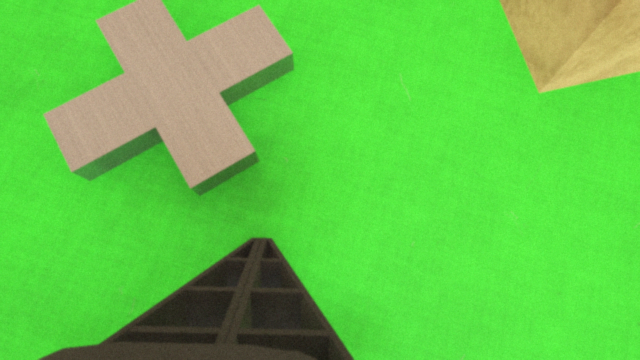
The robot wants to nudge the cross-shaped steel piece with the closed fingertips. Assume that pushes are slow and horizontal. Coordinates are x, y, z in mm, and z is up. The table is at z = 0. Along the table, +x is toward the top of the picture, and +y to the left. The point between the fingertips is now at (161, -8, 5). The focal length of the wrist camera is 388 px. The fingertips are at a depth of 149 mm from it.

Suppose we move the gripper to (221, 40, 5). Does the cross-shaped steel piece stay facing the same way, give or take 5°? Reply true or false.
false

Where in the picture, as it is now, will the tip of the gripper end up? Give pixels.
(153, 109)

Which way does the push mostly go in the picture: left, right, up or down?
up

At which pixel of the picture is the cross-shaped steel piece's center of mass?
(177, 90)
